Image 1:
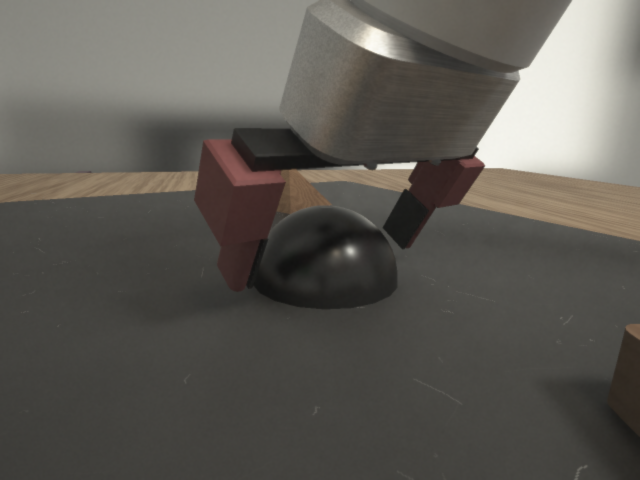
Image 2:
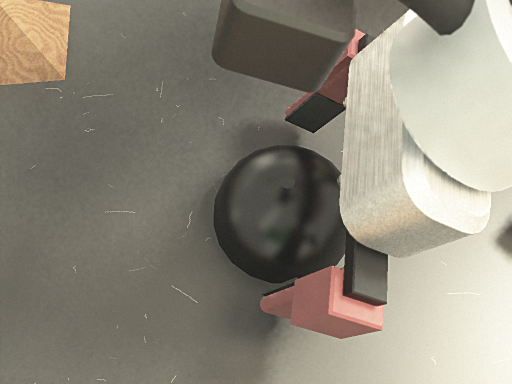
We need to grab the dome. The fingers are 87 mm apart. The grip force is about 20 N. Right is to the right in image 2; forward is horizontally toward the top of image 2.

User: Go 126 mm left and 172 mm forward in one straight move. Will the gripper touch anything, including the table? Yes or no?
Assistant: Yes
